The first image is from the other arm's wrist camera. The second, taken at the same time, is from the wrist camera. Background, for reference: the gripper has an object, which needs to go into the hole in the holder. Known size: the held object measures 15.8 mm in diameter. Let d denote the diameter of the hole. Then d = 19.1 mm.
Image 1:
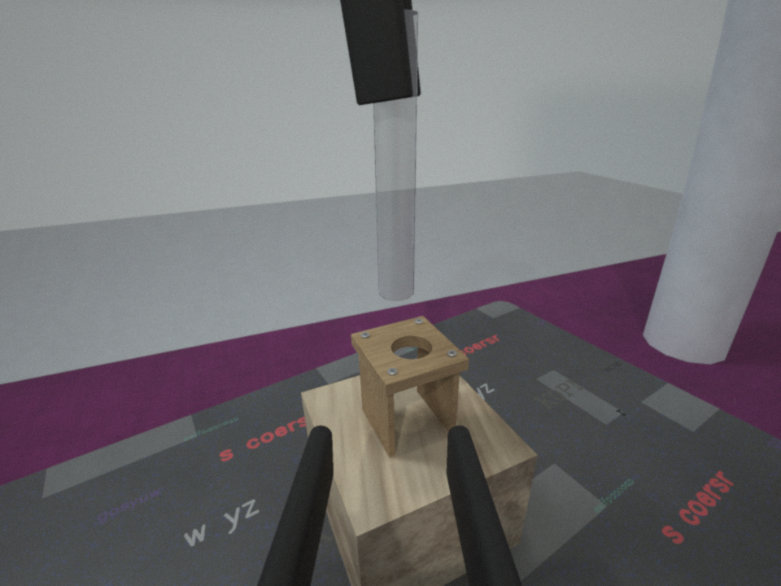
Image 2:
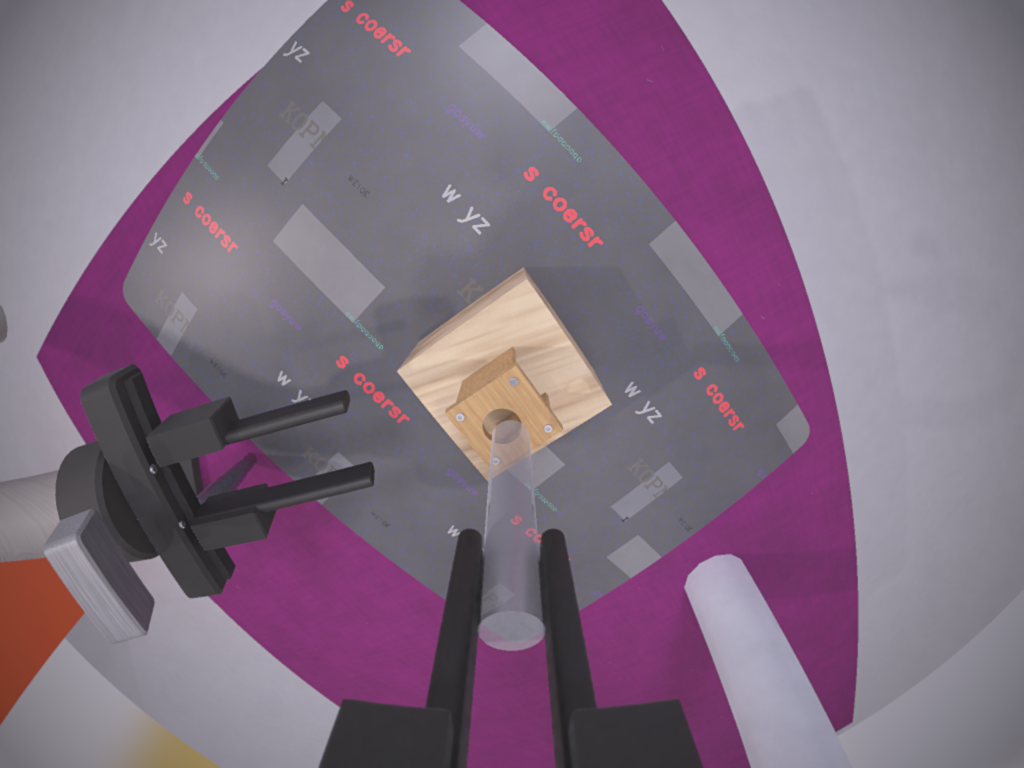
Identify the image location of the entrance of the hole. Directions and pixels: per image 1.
(411, 347)

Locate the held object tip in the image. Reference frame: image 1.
(396, 293)

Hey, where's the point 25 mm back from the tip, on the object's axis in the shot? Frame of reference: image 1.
(395, 240)

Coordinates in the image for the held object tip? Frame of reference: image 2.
(510, 435)

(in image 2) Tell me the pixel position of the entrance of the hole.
(502, 426)

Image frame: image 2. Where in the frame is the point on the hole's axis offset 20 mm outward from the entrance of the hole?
(501, 445)

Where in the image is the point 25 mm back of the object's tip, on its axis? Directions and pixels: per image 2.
(510, 465)

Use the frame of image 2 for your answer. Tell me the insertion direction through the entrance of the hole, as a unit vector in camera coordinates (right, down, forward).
[0.00, -0.34, 0.94]

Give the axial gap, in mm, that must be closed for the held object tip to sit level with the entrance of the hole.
25 mm

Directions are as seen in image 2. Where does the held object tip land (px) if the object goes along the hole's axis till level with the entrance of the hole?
(510, 412)

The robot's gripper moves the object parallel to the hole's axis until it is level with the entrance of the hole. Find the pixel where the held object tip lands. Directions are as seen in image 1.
(397, 340)

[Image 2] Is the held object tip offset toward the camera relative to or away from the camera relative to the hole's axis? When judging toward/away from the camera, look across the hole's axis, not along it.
toward

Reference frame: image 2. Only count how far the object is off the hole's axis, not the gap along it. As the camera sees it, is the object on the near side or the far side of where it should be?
the near side

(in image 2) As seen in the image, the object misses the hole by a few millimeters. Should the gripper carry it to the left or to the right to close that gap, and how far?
To the left, 4 mm

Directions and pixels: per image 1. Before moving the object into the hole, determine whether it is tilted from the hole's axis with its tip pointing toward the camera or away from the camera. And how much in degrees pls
0 deg
